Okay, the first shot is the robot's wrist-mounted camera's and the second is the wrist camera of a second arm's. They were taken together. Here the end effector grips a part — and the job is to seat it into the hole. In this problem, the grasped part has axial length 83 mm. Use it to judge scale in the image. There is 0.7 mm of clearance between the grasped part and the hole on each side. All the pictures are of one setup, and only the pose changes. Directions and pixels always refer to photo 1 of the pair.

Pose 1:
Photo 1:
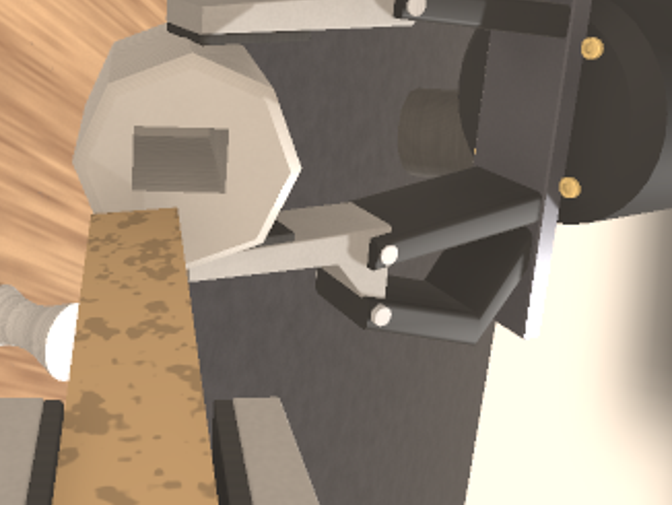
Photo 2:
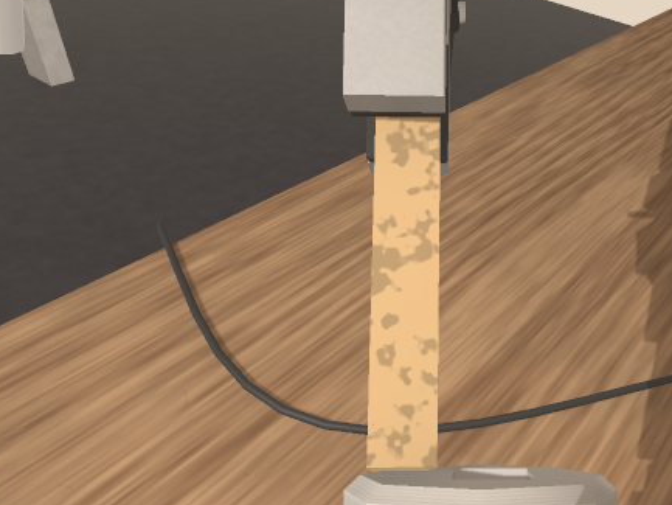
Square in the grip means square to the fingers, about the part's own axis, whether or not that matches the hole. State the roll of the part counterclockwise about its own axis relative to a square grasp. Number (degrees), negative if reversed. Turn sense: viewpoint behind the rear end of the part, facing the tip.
5
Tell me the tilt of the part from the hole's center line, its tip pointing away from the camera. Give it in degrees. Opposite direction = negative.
0
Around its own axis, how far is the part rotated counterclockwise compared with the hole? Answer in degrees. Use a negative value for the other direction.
7
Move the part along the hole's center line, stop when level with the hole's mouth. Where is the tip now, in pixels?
(136, 236)

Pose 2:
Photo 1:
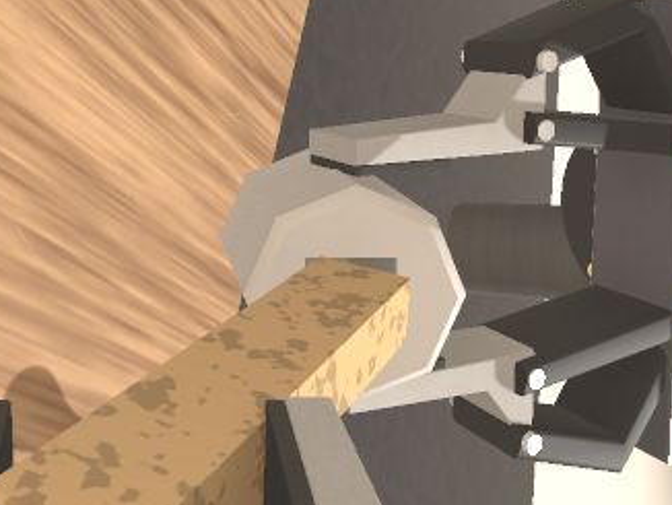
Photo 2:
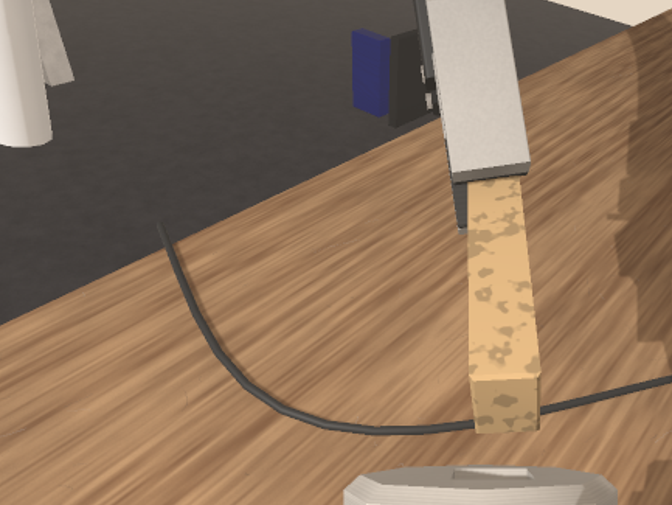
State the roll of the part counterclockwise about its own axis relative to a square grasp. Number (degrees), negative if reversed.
-3
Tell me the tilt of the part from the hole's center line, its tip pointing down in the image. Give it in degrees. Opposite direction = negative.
-1
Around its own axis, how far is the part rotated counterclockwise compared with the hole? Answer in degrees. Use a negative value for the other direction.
-3
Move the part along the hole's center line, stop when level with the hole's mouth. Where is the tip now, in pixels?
(347, 276)
